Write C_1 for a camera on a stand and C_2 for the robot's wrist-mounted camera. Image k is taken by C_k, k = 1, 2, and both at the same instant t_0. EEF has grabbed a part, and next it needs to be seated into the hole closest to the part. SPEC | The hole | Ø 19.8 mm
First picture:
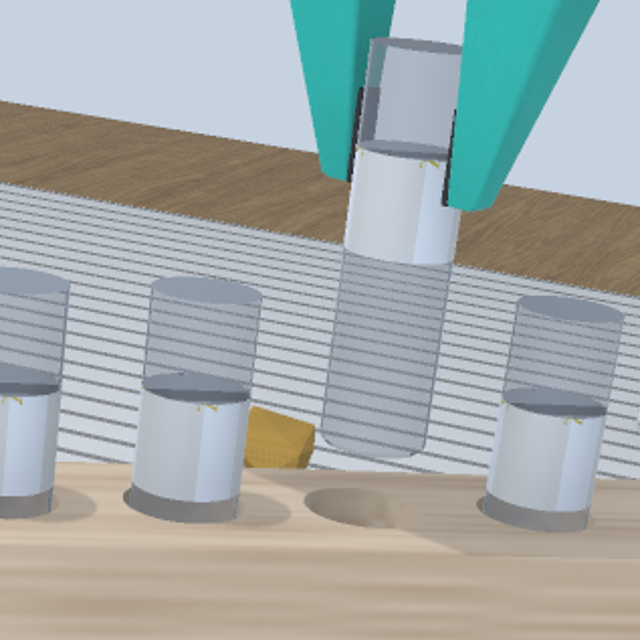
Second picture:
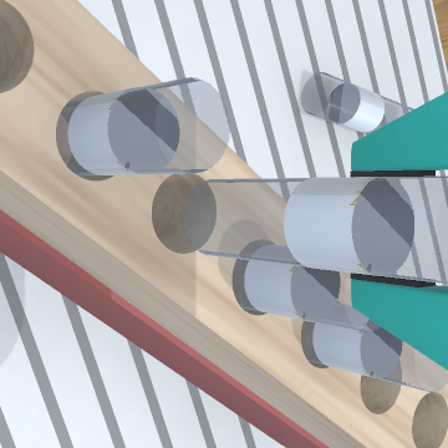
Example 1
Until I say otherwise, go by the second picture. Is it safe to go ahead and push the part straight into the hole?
Yes. It's lined up and straight, so push it straight in.
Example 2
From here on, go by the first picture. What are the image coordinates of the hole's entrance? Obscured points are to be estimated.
(363, 507)
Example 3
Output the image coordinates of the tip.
(371, 443)
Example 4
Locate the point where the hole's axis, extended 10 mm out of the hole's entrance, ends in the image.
(371, 449)
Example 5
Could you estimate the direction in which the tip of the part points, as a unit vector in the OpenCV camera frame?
[-0.10, 0.93, 0.35]
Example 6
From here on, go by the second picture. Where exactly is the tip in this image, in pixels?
(211, 217)
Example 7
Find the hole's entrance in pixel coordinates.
(185, 212)
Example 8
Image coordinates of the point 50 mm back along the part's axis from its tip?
(397, 227)
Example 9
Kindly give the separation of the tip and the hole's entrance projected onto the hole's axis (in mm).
11 mm
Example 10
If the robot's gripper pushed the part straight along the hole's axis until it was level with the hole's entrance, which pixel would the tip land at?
(182, 215)
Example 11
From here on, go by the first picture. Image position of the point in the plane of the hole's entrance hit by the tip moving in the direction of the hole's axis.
(362, 505)
